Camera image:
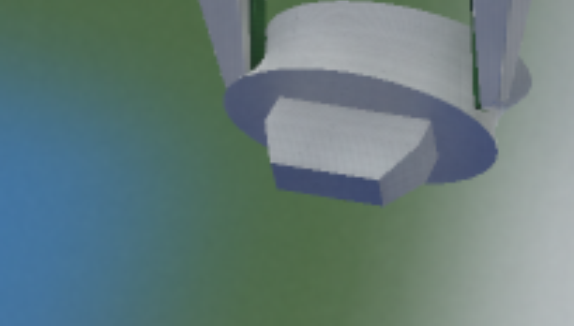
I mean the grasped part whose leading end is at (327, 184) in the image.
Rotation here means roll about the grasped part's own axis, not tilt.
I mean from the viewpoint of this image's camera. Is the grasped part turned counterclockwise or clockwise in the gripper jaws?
Clockwise

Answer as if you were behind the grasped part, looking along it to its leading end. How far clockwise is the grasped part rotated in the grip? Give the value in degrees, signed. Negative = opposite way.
-16

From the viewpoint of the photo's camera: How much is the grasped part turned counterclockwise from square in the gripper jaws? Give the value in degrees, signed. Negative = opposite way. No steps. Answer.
-16
